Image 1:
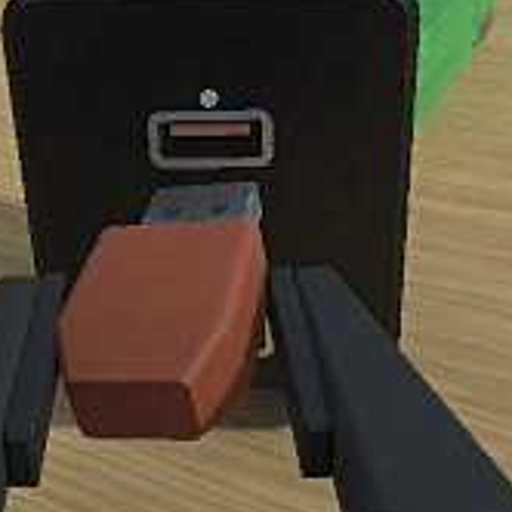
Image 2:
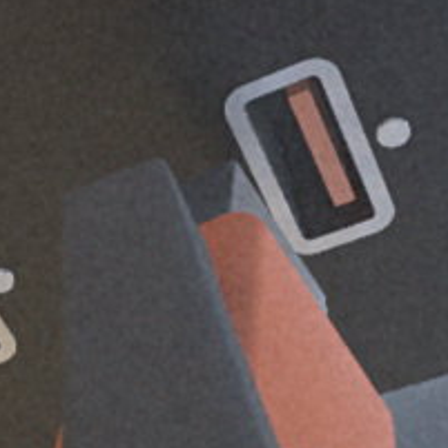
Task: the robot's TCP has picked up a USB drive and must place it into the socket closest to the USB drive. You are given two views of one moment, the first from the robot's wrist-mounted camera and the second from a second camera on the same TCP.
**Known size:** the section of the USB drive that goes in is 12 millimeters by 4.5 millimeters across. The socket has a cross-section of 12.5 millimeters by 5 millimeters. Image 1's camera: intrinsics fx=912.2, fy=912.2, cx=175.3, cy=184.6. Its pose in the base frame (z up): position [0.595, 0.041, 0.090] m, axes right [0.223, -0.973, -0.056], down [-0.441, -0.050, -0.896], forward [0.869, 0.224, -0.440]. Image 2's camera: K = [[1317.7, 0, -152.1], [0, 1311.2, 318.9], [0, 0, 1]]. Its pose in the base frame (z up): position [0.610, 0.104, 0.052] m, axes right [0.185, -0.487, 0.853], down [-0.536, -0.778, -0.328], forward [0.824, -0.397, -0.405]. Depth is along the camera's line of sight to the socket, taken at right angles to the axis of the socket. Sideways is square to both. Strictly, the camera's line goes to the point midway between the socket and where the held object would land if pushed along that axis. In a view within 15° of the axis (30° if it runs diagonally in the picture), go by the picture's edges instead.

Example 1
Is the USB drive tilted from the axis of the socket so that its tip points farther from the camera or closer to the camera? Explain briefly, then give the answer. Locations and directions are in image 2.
Tip at [249, 243]
10 mm back along its center line: [244, 330]
If it were straight, that would be at [269, 344]
The difference has a component of 17.1 px closer to the camera
At about 12.81 px/mm, that's 17.1 / 12.81 = 1.3 mm
Its tail end leans asin(1.3 / 10) = 7° that way, so its tip points farther from the camera
Final answer: farther

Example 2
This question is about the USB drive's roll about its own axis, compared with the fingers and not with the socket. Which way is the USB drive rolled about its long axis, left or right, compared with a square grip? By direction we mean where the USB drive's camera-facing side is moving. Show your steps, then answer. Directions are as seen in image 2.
Across its tip, its midline runs from [218, 257] to [281, 228]
Square in the fingers, that would run from [215, 252] to [284, 234]
So it's rolled about 12° left
Final answer: left

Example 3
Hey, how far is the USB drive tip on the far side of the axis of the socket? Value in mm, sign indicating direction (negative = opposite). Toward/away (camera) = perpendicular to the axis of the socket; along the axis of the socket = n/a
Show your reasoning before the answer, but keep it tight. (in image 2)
Image 2: tip at [249, 243], socket at [311, 161]
Image 1: tip at [209, 200], socket at [210, 139]
Let g be the gap along the axis, d the offset away from image 2's camera, and s the offset to the right in image 2
s ≈ -4.9 mm
In image 2 it looks 4.0 mm out along the axis: 0.57 g + 0.82 d + 0.04 s = 4.0
In image 1 it looks 0.7 mm across the axis (right is positive): 1.0 d = 0.7
Solving: g = 6.4 mm, d = 0.7 mm
Final answer: 0.7

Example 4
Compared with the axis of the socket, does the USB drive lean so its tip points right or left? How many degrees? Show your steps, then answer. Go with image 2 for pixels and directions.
Tip at [249, 243]
10 mm back along its center line: [244, 330]
If it were straight, that would be at [269, 344]
The difference has a component of 21.0 px left
At about 17.8 px/mm, that's 21.0 / 17.8 = 1.2 mm
Its tail end leans asin(1.2 / 10) = 7° that way, so its tip points right
Final answer: right, 7 deg

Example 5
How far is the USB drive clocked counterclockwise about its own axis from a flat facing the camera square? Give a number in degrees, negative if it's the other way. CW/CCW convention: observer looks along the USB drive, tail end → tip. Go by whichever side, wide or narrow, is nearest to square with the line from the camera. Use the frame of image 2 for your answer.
32

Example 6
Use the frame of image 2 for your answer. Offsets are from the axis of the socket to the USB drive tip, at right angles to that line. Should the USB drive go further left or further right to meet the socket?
right

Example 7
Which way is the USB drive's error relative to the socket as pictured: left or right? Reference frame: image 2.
Left

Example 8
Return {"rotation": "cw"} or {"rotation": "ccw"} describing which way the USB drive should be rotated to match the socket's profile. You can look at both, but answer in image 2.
{"rotation": "cw"}
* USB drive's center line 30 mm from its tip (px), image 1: [143, 380]
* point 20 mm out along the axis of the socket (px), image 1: [200, 218]
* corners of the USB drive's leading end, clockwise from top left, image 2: [170, 187], [234, 156], [327, 298], [263, 324]
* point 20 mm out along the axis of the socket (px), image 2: [366, 360]
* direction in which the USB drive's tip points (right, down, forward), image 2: [0.27, -0.56, 0.78]
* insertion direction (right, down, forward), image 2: [0.11, -0.64, 0.76]
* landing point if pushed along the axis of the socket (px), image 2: [238, 188]
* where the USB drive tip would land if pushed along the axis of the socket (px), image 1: [211, 176]

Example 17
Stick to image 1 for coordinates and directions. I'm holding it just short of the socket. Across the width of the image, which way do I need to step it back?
To the left.

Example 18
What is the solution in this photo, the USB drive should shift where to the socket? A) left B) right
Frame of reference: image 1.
A
